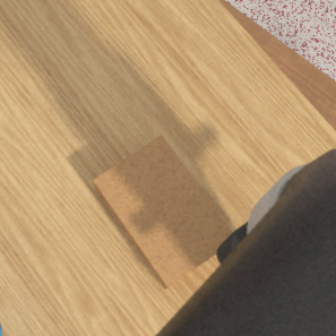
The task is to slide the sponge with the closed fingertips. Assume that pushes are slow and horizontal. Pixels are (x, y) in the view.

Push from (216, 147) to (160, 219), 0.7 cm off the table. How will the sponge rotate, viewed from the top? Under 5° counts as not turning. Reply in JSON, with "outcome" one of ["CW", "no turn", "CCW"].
{"outcome": "no turn"}

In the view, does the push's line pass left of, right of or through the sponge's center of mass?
Through it

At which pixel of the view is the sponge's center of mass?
(163, 212)

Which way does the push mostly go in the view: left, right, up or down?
down
